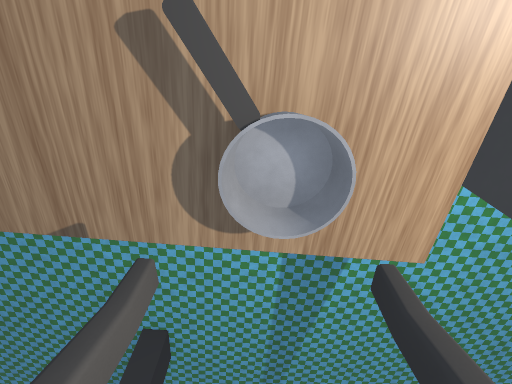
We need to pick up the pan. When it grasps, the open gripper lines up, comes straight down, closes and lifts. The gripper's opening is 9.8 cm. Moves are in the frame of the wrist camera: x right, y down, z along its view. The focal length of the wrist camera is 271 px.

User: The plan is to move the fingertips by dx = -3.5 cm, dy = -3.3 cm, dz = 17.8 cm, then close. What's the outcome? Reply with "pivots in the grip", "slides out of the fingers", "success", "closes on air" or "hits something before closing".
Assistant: pivots in the grip

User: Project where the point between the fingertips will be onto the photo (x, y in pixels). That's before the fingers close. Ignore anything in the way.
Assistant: (227, 195)

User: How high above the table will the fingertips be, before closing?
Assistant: 2.4 cm

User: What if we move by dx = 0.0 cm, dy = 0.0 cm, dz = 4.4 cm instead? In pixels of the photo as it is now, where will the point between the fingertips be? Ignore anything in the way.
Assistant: (262, 253)

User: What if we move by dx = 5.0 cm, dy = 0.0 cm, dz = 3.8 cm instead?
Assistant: (347, 255)
